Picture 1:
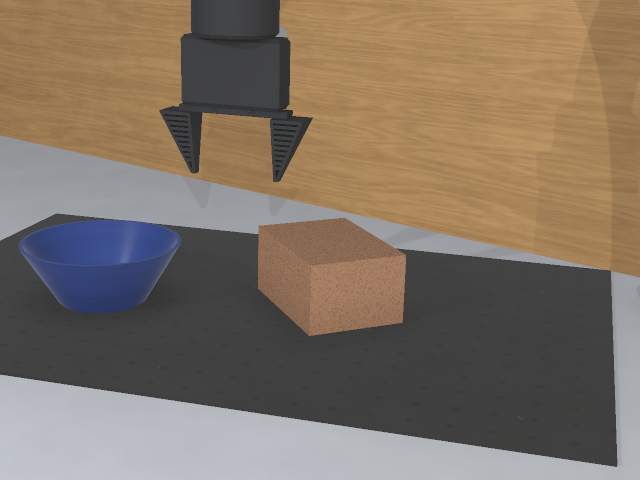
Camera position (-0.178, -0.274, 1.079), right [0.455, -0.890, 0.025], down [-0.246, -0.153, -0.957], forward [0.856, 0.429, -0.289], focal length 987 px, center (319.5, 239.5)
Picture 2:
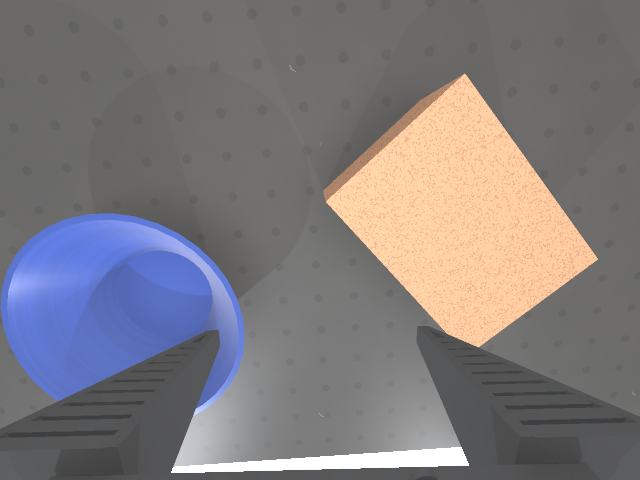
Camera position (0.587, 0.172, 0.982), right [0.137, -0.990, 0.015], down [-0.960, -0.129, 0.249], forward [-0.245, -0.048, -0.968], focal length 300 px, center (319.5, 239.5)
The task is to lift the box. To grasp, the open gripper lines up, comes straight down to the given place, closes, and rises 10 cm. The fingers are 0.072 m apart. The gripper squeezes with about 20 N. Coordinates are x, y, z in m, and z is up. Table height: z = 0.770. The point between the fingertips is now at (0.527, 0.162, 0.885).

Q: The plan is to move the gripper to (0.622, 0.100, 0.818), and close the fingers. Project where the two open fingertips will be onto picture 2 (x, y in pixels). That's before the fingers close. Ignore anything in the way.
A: (393, 114) and (533, 112)

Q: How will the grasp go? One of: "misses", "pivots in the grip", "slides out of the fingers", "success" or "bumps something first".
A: slides out of the fingers
